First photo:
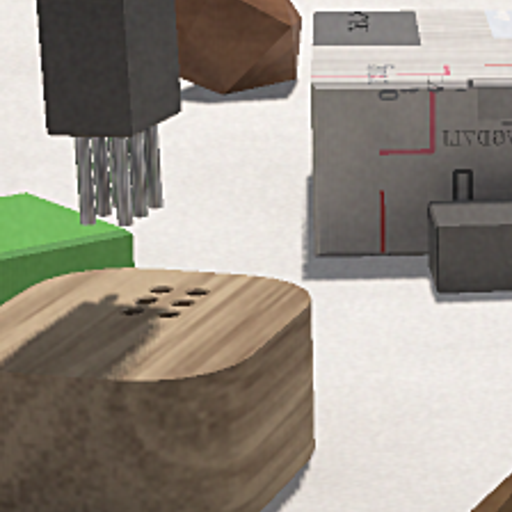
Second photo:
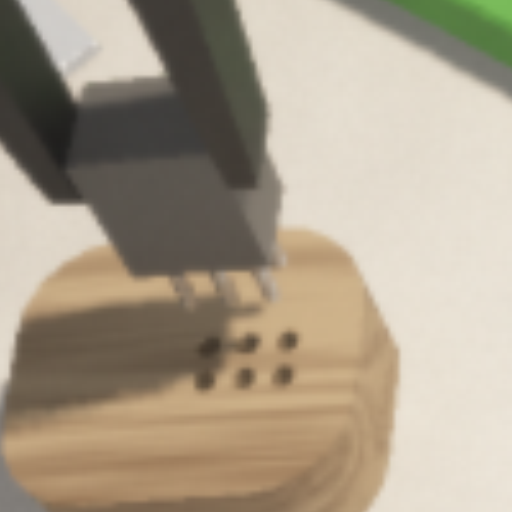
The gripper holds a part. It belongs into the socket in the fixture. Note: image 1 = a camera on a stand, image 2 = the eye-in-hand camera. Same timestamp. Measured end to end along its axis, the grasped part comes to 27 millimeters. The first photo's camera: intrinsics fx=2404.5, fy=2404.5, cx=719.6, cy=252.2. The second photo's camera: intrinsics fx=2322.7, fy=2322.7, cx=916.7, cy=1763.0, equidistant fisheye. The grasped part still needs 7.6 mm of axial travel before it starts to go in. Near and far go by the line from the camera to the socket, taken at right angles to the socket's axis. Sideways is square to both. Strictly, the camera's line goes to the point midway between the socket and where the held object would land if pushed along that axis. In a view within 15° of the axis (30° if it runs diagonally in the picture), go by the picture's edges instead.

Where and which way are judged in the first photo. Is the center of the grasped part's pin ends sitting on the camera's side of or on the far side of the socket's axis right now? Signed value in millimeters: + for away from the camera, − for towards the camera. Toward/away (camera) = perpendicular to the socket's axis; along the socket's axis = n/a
2.3

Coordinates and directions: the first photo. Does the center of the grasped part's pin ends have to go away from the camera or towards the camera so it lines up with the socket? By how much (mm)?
towards, 2.3 mm

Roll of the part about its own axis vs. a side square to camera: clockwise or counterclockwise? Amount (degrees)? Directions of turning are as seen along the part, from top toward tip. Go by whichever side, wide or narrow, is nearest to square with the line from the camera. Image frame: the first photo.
clockwise, 24 degrees

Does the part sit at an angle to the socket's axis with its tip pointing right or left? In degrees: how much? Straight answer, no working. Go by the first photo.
right, 2 degrees

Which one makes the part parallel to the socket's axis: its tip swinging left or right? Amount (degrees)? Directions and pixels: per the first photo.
left, 2 degrees

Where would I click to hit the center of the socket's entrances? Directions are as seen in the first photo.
(164, 301)

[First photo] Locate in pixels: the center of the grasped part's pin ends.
(122, 215)

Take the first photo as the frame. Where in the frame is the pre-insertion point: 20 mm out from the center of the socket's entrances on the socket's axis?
(155, 86)

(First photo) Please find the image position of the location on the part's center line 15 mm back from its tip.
(110, 52)

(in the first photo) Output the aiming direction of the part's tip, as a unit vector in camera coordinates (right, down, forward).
[0.01, 0.97, 0.25]

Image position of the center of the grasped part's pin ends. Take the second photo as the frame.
(235, 282)

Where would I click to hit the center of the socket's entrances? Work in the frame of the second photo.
(244, 360)

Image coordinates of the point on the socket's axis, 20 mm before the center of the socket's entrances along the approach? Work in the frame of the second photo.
(176, 258)

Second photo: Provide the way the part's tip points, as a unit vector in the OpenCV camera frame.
[-0.02, -0.11, 0.99]

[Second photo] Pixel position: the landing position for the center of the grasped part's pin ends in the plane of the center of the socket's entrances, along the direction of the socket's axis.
(259, 319)

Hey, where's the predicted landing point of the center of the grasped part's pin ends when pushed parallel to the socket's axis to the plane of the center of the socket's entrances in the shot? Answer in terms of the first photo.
(126, 295)
